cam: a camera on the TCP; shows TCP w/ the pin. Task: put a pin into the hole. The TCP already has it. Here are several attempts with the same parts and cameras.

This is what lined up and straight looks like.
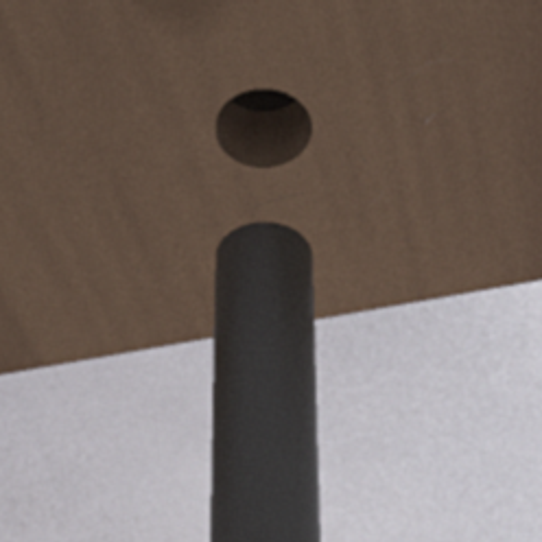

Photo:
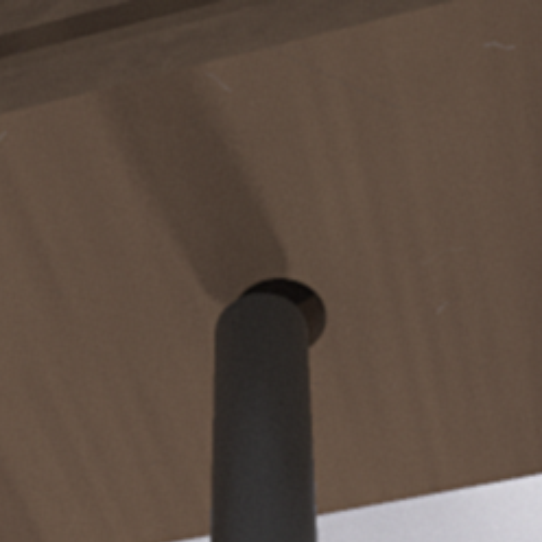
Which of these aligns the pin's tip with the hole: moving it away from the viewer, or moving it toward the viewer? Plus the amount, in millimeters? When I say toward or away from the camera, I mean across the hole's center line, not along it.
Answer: 2 mm away
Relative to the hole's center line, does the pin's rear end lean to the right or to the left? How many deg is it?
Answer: 0 deg
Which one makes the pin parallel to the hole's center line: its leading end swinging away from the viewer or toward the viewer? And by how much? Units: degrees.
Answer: 0 deg
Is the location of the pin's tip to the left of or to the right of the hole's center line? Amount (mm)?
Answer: 2 mm left
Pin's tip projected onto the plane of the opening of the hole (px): (261, 304)
